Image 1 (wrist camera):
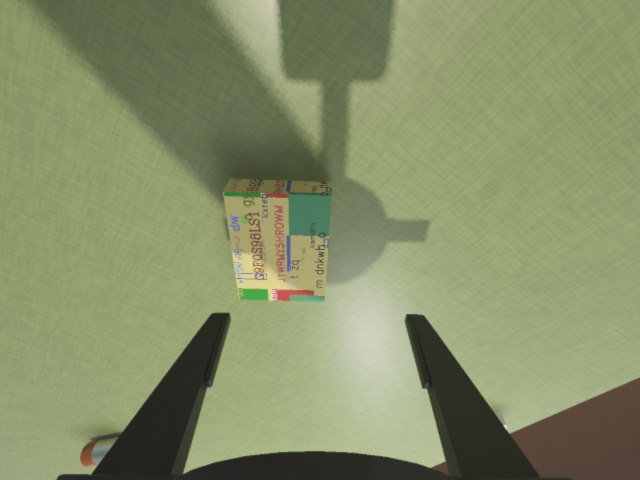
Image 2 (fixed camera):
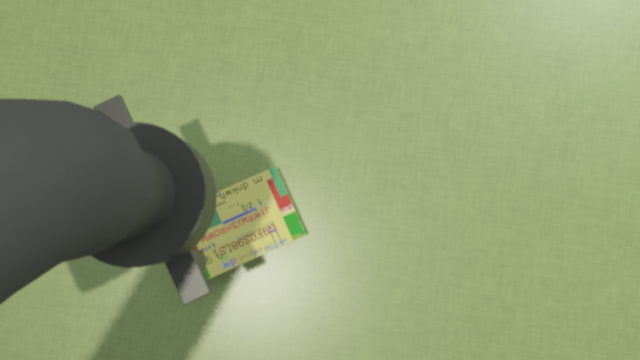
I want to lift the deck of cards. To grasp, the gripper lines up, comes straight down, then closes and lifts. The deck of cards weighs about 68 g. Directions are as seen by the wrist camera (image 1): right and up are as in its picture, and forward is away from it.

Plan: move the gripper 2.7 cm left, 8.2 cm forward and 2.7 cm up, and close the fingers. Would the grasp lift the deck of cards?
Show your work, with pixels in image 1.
Open fingertips: (223, 244) and (330, 245)
Their height above the table: 0.7 cm
Way in: clear.
The fingers overlap it by 1.0 cm from their tips.
Width at the pads: 5.9 cm
Once gripped, the pads press on it head-on.
Weight: about 68 g
Center of mass: (281, 245), 0.2 cm horizontally from the middle of where it's gripped
The pads can hold that.
Answer: Yes

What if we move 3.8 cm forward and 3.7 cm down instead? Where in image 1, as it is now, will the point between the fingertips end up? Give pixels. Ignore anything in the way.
(318, 371)

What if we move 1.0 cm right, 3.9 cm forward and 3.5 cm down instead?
(337, 366)
